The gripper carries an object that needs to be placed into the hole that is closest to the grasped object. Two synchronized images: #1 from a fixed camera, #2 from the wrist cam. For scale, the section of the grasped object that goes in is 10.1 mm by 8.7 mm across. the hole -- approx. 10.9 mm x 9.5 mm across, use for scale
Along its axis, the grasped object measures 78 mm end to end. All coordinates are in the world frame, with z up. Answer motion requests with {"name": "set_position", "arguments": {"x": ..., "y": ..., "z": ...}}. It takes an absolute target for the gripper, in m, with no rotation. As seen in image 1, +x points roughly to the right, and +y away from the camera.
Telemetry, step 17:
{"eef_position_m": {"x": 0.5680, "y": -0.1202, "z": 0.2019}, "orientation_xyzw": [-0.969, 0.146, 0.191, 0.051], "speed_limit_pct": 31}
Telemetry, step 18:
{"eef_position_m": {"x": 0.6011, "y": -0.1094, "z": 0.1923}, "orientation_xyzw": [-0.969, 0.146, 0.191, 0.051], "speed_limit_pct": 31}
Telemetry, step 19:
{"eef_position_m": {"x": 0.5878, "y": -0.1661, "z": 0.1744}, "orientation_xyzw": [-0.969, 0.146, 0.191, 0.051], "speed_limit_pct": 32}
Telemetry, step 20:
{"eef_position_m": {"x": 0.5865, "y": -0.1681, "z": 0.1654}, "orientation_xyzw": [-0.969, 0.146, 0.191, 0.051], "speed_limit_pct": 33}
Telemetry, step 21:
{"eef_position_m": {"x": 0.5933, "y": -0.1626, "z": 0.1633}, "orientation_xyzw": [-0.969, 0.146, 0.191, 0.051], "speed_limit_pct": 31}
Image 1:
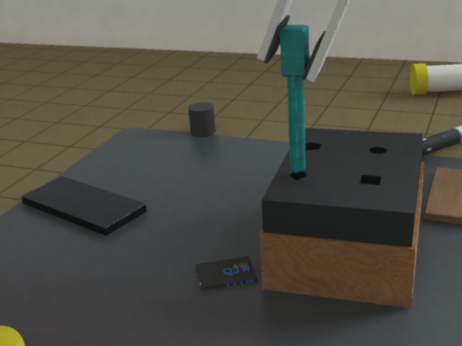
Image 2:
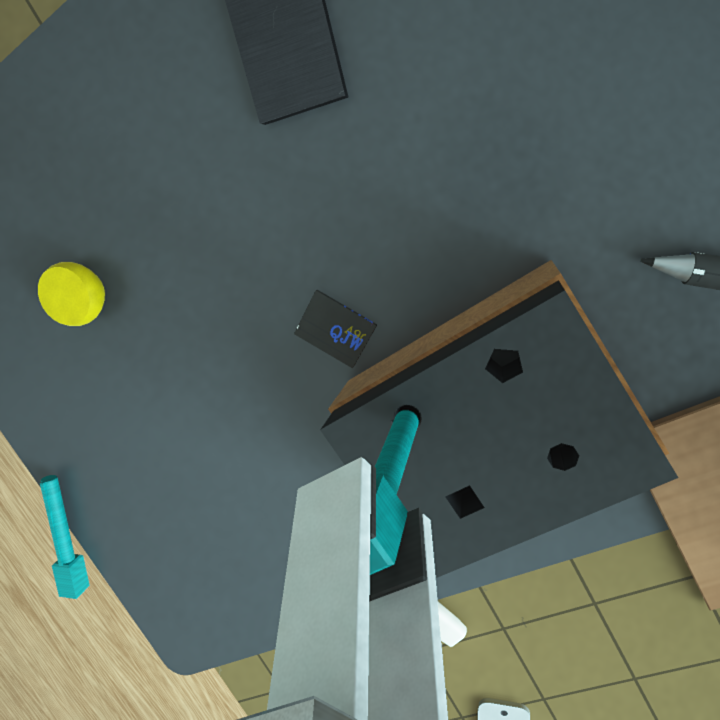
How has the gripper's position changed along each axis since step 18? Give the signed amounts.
{"x": -0.0078, "y": -0.0532, "z": -0.0290}

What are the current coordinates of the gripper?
{"x": 0.5933, "y": -0.1626, "z": 0.1633}

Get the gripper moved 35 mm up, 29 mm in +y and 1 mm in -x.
{"name": "set_position", "arguments": {"x": 0.5923, "y": -0.1336, "z": 0.1983}}
